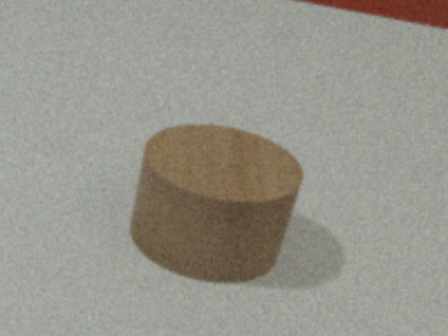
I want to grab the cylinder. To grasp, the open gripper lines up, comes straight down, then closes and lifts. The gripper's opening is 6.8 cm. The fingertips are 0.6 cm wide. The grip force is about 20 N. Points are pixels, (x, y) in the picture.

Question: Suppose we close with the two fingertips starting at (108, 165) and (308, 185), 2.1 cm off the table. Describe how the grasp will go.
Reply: It's held firmly, and lifts cleanly.
